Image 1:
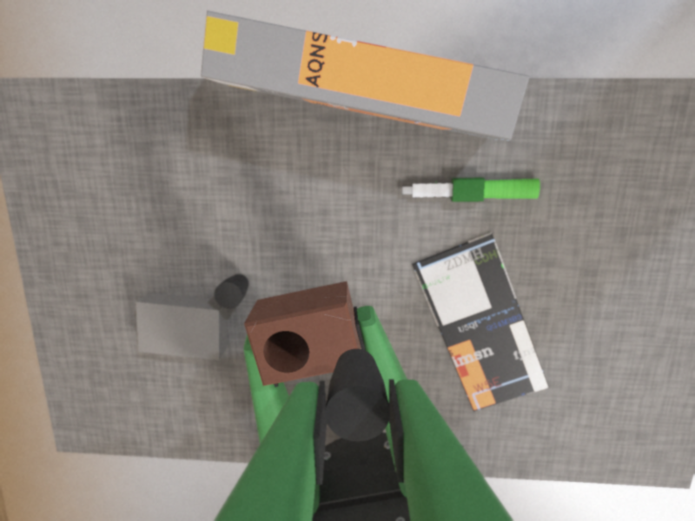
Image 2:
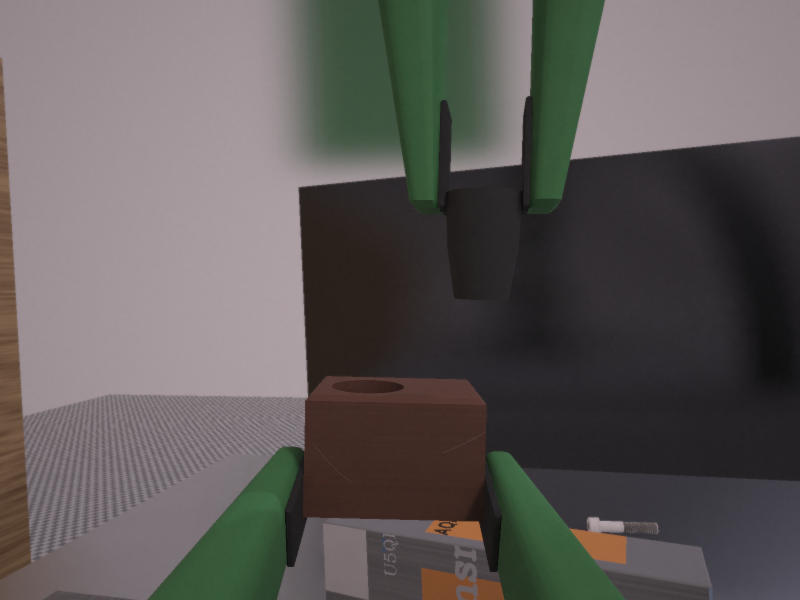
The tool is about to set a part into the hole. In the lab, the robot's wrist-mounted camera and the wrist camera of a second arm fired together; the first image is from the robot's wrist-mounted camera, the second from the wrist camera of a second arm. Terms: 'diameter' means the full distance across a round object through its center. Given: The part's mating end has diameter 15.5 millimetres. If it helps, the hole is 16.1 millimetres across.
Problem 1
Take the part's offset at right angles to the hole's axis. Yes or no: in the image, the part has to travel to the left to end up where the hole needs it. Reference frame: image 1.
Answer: Yes
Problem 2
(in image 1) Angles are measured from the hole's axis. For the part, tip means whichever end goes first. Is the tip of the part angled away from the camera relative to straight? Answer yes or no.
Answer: no
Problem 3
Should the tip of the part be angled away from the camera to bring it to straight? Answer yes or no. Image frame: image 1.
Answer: yes
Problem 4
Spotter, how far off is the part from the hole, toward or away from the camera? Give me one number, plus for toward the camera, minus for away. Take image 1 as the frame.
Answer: +8.8 mm
